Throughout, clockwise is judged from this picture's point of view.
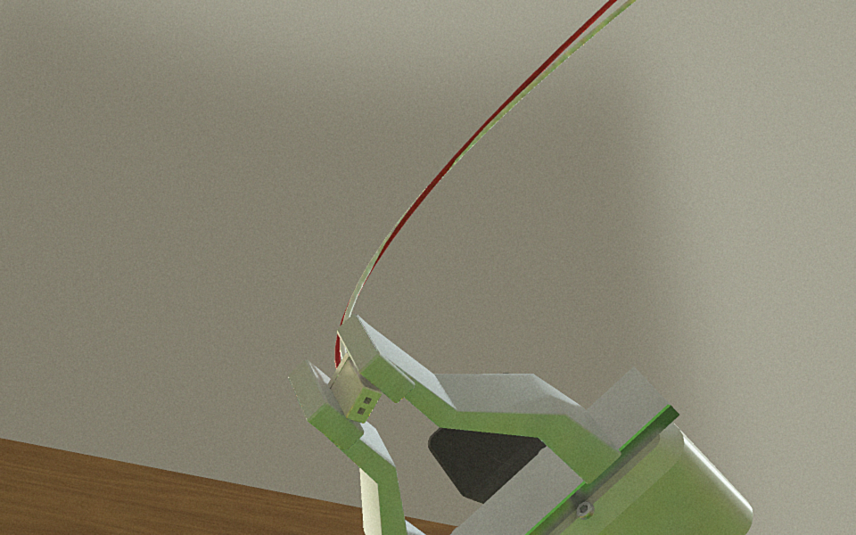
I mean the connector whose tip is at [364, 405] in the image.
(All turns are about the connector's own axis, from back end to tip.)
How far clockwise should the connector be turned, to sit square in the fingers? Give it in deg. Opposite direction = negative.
18
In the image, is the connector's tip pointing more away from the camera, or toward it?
toward
